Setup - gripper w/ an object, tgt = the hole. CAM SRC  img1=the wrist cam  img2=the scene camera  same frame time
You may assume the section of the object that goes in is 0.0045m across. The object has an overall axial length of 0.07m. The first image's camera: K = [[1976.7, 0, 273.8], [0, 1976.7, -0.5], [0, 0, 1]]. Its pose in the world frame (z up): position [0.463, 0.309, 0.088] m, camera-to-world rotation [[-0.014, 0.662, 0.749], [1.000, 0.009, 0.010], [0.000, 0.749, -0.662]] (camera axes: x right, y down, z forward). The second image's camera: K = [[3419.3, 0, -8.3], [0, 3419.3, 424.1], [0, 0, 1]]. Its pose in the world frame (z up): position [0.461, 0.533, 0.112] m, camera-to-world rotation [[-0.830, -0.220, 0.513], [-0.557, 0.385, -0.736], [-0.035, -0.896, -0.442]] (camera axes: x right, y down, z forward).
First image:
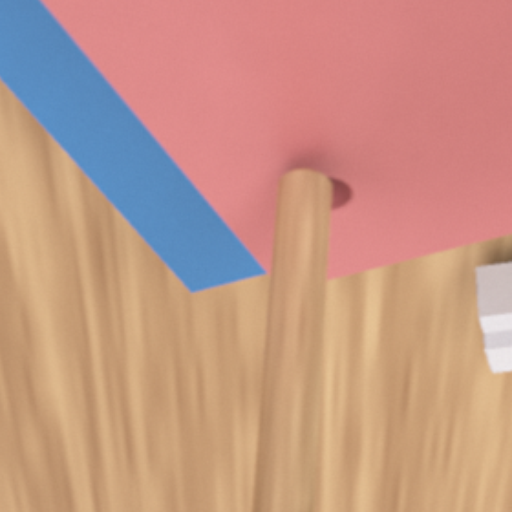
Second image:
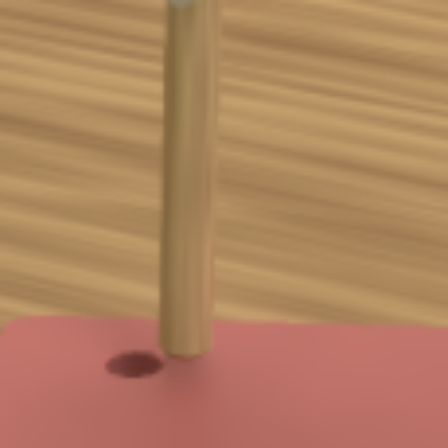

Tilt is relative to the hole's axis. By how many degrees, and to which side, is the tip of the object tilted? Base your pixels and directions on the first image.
4° to the right
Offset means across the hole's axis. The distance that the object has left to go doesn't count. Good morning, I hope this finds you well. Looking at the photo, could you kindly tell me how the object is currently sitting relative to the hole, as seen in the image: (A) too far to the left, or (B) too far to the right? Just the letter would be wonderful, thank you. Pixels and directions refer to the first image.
A
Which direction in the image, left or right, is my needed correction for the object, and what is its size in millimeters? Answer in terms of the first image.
Right, 1 mm
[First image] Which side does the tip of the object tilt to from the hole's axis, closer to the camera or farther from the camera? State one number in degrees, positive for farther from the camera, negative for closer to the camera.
0
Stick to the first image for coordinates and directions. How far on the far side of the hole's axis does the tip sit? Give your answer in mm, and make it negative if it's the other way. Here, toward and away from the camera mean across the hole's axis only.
-4
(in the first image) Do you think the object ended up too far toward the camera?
Yes
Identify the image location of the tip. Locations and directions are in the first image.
[305, 179]
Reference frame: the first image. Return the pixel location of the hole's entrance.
[322, 196]
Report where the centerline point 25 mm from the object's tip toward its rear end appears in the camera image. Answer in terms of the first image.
[286, 452]
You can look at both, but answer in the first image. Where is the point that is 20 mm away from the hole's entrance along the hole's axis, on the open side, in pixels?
[327, 406]
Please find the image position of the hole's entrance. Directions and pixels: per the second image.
[133, 363]
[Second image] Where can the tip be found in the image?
[184, 353]
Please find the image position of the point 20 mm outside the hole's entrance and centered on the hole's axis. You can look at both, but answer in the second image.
[129, 139]
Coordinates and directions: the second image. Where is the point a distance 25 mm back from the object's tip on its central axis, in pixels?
[192, 63]
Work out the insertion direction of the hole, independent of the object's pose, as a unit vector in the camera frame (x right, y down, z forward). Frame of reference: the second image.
[0.04, 0.90, 0.44]
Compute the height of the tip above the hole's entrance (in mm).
1 mm
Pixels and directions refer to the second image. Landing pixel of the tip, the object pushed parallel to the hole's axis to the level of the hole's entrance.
[185, 366]
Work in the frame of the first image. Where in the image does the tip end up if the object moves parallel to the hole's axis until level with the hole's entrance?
[305, 167]
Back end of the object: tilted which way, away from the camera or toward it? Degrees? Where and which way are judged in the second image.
Away from the camera, 3°
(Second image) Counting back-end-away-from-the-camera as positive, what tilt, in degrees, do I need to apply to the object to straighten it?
-3 degrees
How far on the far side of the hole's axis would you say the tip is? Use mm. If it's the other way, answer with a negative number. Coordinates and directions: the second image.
-1
